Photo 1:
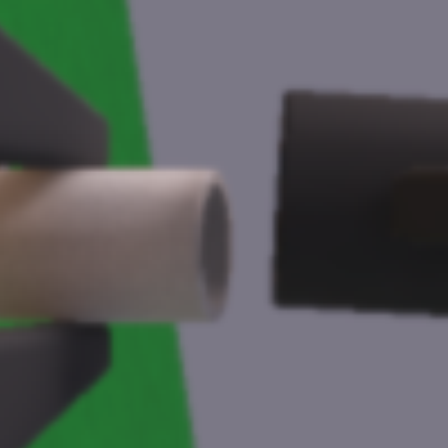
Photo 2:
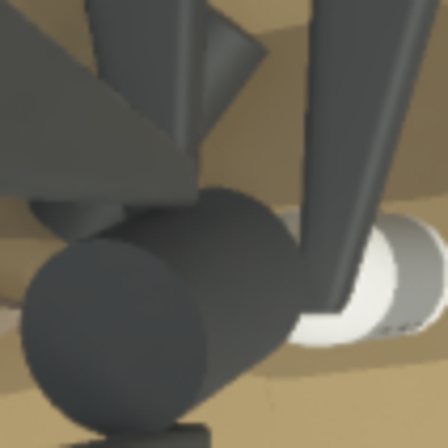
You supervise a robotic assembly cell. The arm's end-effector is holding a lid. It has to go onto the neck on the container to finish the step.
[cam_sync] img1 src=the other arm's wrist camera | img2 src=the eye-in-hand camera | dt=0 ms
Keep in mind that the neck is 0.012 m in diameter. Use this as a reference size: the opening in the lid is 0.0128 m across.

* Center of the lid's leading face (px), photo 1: (277, 198)
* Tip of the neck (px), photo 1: (216, 246)
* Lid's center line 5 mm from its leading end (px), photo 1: (342, 202)
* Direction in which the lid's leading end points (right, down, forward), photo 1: [-1.00, -0.06, 0.00]
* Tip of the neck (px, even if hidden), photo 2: (202, 278)
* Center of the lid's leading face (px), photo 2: (221, 276)
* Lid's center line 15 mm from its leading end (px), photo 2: (150, 317)
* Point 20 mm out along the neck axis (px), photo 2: (118, 279)
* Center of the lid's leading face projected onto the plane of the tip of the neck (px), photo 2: (239, 276)
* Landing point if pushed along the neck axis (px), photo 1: (215, 198)

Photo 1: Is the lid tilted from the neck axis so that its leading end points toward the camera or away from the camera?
Toward

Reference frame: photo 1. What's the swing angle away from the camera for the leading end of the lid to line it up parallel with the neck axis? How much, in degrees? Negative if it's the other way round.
13.3

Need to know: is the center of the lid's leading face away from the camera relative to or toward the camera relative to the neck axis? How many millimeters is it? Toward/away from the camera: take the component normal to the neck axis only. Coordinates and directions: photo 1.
0 mm
